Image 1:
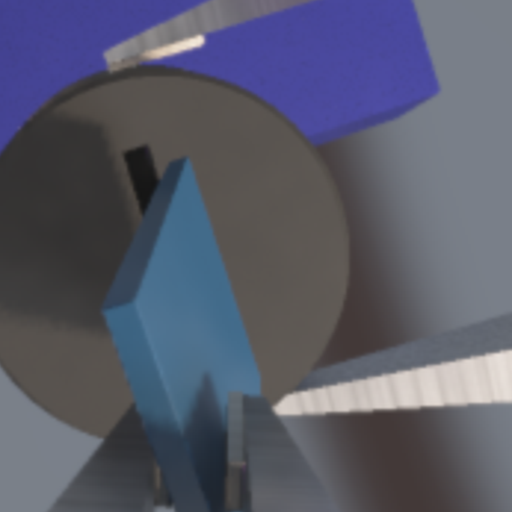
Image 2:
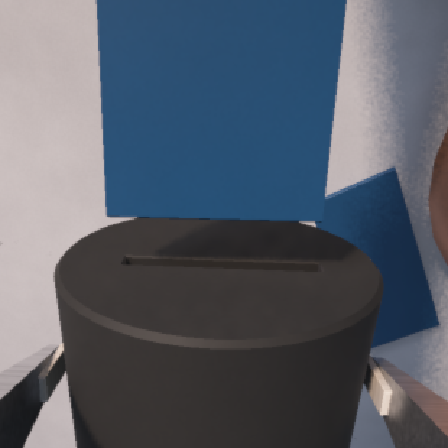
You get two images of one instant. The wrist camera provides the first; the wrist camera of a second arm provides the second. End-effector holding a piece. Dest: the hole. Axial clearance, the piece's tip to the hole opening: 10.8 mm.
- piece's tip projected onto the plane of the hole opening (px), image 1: (209, 260)
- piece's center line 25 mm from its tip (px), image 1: (211, 318)
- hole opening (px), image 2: (222, 263)
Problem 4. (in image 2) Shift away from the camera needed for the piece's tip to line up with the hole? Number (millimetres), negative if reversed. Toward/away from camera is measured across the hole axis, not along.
6.2
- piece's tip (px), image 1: (216, 273)
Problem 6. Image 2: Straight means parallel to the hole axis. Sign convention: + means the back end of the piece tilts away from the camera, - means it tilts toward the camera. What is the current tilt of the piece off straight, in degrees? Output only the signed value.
+8
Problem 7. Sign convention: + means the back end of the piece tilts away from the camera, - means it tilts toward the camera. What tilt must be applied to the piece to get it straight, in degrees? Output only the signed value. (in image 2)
-8
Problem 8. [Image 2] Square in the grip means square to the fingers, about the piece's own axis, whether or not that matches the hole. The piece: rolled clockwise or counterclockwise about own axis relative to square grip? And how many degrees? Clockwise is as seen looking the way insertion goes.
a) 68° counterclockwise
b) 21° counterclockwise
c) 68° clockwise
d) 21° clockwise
b
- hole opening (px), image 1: (168, 261)
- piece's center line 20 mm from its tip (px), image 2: (218, 87)
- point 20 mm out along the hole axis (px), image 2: (226, 154)
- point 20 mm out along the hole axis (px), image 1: (177, 287)
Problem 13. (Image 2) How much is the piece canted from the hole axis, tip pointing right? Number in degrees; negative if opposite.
0
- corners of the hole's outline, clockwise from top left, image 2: (126, 255), (319, 262), (322, 271), (122, 264)
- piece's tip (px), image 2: (214, 218)
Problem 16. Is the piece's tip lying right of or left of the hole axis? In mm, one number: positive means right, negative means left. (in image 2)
-1.7
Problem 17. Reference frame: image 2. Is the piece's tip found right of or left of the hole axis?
left
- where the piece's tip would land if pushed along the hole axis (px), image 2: (212, 276)
